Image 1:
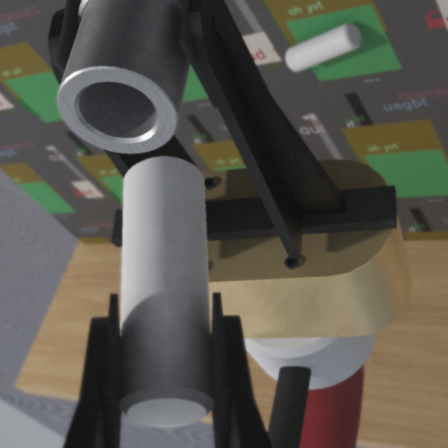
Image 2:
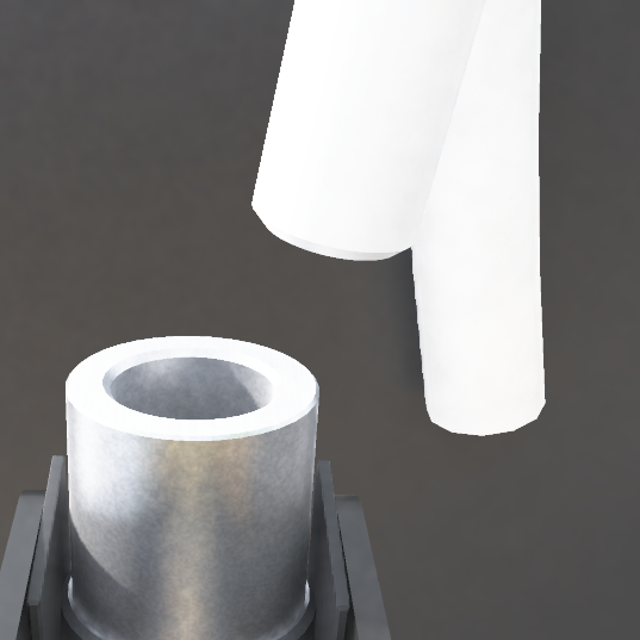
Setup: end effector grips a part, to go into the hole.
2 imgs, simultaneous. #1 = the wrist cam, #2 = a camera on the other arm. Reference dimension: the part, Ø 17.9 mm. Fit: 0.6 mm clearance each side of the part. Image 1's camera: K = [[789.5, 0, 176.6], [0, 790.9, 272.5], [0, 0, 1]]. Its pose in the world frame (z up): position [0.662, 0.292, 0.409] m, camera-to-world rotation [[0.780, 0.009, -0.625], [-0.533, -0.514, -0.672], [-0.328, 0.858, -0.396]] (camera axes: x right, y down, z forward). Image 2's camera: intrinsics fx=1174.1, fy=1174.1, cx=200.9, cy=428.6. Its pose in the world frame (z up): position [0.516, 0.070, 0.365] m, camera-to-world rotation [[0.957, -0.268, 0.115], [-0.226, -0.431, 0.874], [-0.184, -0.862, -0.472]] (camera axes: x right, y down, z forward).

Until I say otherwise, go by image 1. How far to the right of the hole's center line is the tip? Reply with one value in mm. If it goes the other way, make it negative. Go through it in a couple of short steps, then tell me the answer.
Tip at [164, 177], hole at [117, 113]
Gap along the axis ≈ 18.9 mm
Pushed straight in, it lands at [177, 114]
Its miss has a component of 58.9 px to the right
Scale that way ≈ 4.23 px/mm
Offset = 58.9 / 4.23 = 13.9 mm
Answer: 13.9
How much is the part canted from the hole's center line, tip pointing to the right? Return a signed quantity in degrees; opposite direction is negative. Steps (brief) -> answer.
Tip at [164, 177]
50 mm back along its center line: [166, 386]
If it were straight, that would be at [120, 382]
The difference has a component of 45.5 px to the right
At about 5.24 px/mm, that's 45.5 / 5.24 = 8.7 mm
Its rear end leans asin(8.7 / 50) = 10° that way, so its tip points to the left
Answer: -10
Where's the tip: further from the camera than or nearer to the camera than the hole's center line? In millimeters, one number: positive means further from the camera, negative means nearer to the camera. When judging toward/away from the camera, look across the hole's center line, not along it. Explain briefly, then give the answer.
Image 1: tip at [164, 177], hole at [117, 113]
Image 2: tip at [330, 232], hole at [192, 381]
Let g be the gap along the axis, d the offset away from image 1's camera, and s the offset to the right in image 1
s ≈ 13.9 mm
In image 1 it looks 10.5 mm out along the axis: 0.75 g + 0.66 d - 0.03 s = 10.5
In image 2 it looks 16.2 mm out along the axis: 0.92 g - 0.34 d - 0.2 s = 16.2
Solving: g = 18.8 mm, d = -4.9 mm
Answer: -4.9
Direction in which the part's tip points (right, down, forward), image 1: [-0.02, -0.86, 0.52]
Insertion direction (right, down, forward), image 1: [0.16, -0.84, 0.52]
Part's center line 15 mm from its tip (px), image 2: [365, 93]
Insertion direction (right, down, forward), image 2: [-0.02, 0.90, 0.44]
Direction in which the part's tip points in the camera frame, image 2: [-0.18, 0.85, 0.49]
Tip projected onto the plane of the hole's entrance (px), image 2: [319, 393]
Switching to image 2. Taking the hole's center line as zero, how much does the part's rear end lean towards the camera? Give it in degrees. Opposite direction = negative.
3
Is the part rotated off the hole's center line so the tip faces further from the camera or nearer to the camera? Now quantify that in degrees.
3° further
